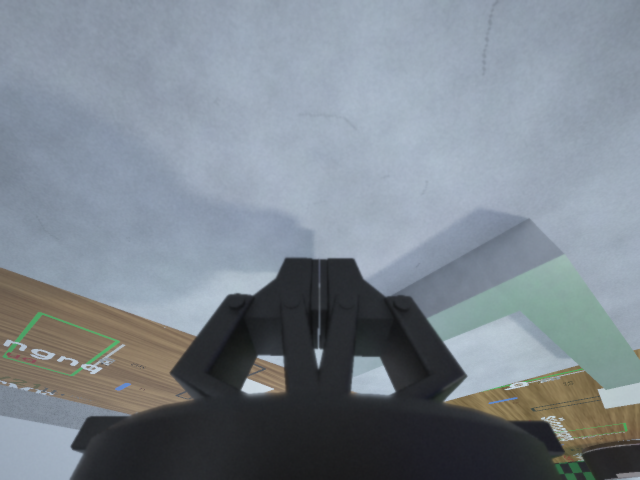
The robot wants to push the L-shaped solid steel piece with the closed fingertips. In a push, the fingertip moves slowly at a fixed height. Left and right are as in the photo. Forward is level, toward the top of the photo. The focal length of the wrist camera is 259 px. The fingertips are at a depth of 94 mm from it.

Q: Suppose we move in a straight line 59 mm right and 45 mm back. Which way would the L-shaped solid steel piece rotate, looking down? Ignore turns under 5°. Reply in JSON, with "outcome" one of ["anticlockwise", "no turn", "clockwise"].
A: {"outcome": "anticlockwise"}
